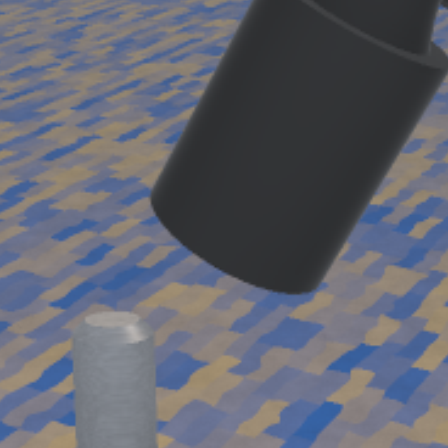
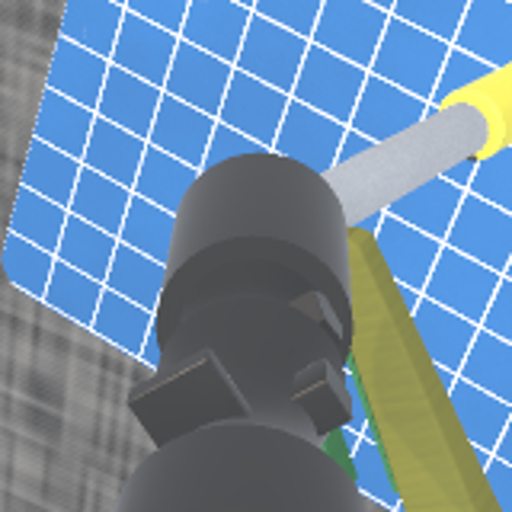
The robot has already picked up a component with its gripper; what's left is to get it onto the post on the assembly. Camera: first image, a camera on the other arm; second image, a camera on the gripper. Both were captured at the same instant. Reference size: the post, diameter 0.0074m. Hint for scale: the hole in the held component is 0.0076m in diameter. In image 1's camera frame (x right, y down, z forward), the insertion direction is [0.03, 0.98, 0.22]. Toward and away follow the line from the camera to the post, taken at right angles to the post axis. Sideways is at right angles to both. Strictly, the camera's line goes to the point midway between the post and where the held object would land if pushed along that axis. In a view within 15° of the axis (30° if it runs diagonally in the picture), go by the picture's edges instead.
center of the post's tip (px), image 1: x=112, y=319
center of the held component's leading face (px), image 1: x=234, y=238
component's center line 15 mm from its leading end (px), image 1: x=315, y=97
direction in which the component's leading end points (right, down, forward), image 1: [-0.44, 0.82, 0.37]
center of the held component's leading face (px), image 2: x=260, y=233
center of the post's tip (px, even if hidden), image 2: x=215, y=267
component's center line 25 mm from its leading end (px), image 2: x=253, y=337
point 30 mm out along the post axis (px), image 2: x=41, y=364
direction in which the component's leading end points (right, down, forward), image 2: [0.03, -0.31, 0.95]
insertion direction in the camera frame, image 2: [0.52, -0.25, 0.82]
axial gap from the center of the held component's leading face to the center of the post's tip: 6.0 mm
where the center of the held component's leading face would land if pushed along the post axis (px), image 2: x=290, y=217
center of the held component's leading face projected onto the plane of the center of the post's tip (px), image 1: x=235, y=302
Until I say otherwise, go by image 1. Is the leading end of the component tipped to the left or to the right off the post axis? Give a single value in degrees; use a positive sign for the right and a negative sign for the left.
-28
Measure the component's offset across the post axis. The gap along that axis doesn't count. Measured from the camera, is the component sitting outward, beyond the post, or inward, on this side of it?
Outward
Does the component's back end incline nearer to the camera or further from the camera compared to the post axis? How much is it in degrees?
12 degrees nearer
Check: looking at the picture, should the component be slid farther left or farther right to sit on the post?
Farther left
